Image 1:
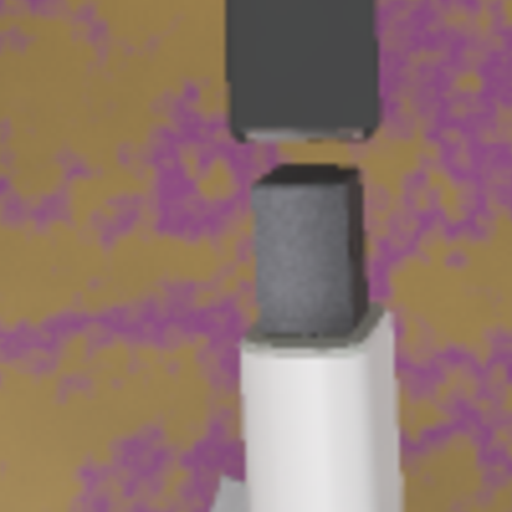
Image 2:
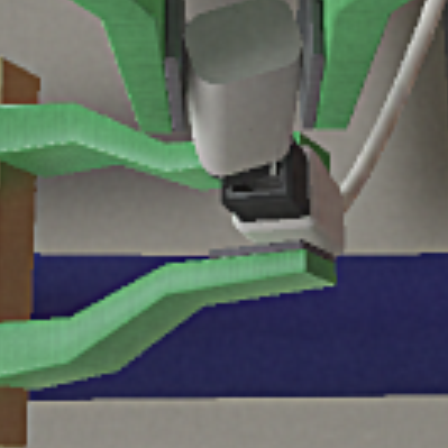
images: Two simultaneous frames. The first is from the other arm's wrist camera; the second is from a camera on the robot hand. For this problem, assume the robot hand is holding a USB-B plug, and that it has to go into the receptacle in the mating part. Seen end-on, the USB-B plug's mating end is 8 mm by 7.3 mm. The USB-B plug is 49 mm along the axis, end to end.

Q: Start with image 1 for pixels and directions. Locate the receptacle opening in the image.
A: [303, 135]
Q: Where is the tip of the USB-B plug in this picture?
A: [308, 173]
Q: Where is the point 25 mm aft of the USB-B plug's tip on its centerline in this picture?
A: [325, 482]
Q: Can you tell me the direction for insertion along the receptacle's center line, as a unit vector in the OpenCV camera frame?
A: [-0.01, -0.97, 0.23]
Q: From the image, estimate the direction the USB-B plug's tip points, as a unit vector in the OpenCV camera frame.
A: [-0.06, -1.00, -0.02]
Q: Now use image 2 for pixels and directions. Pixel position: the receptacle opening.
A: [255, 168]
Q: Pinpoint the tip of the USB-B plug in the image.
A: [241, 162]
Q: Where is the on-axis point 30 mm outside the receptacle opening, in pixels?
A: [205, 113]
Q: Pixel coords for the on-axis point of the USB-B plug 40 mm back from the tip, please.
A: [242, 68]
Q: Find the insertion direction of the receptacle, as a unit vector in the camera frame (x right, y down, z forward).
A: [0.34, 0.29, 0.89]
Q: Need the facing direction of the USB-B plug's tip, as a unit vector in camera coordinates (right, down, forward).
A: [0.08, 0.33, 0.94]
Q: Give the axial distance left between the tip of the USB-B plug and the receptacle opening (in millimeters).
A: 3.2 mm
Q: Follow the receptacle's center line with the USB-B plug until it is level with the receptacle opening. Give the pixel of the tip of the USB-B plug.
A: [245, 167]
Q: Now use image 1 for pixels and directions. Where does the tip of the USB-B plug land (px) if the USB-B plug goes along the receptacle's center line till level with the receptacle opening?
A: [307, 133]
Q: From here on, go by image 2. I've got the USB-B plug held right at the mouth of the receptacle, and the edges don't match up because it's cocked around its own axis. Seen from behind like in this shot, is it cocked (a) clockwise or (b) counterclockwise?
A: b
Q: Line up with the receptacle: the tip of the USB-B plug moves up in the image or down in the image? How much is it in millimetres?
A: down, 0.3 mm
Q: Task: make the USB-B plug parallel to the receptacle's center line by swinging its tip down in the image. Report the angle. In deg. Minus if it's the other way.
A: -1
